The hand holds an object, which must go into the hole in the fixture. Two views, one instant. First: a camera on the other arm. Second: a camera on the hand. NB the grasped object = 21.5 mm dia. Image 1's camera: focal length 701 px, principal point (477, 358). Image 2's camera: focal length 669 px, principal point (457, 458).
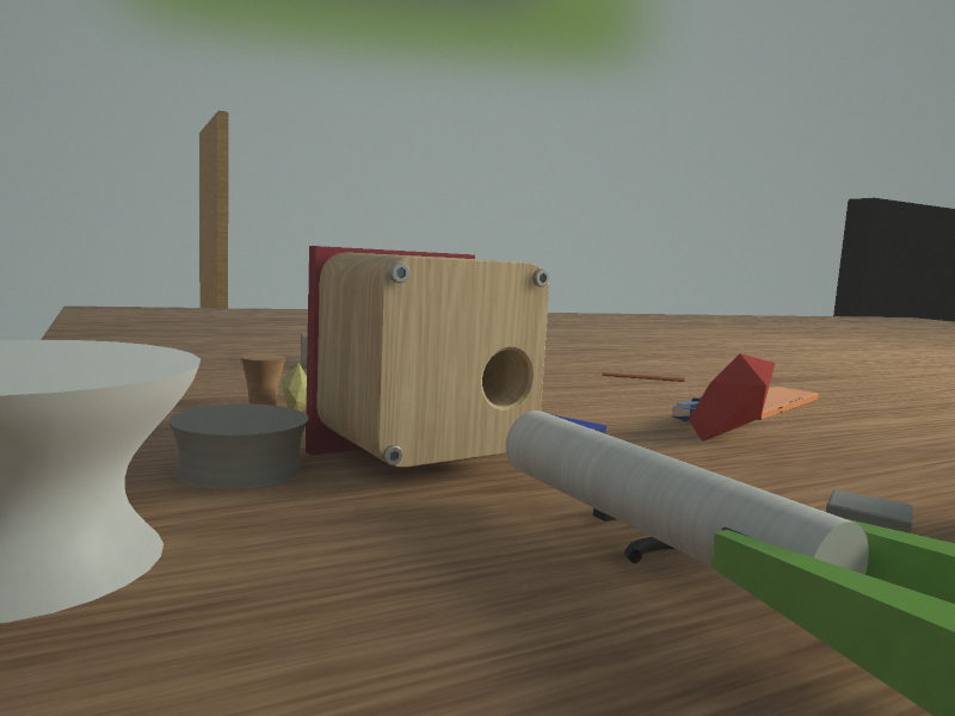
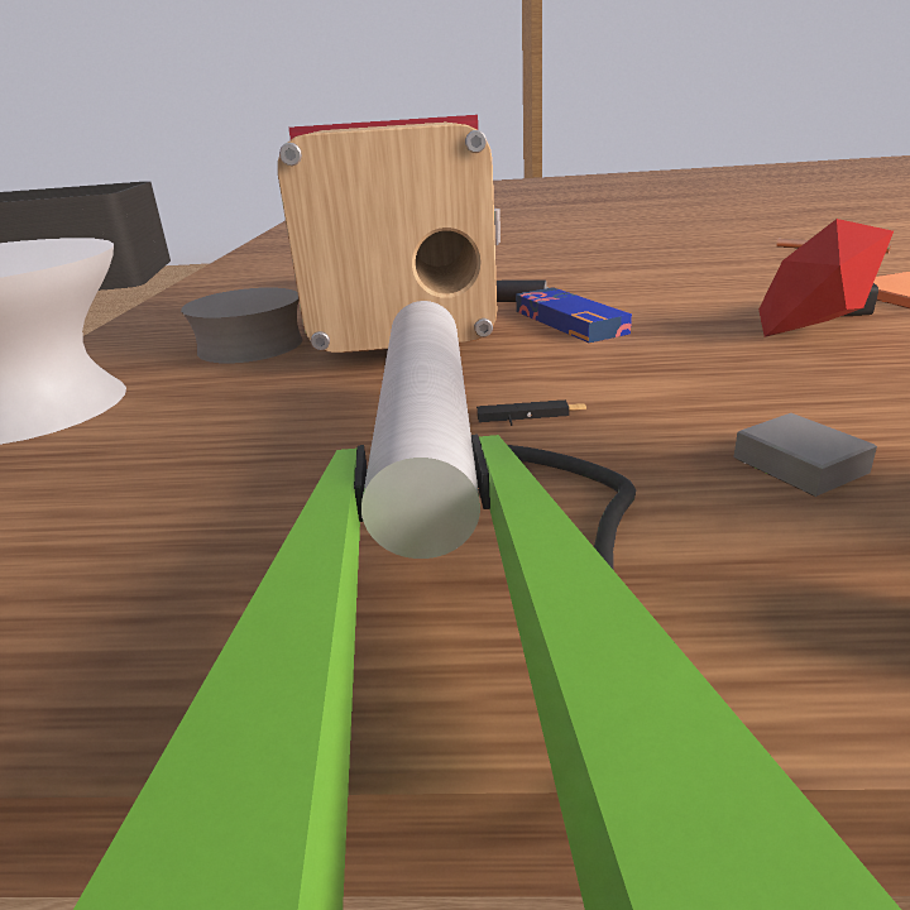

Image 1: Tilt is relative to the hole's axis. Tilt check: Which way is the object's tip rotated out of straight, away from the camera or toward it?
The tip is rotated 2° away from the camera.
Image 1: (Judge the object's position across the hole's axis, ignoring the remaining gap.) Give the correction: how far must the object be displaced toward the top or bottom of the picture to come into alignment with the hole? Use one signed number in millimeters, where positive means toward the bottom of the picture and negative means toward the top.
-18.5 mm
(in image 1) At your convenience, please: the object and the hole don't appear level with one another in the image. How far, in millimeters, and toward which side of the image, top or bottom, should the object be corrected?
Toward the top, 18.5 mm
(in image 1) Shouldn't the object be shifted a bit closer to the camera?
No
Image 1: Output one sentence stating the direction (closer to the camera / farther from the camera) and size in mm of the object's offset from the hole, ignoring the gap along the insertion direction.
The object is 4.6 mm closer to the camera.
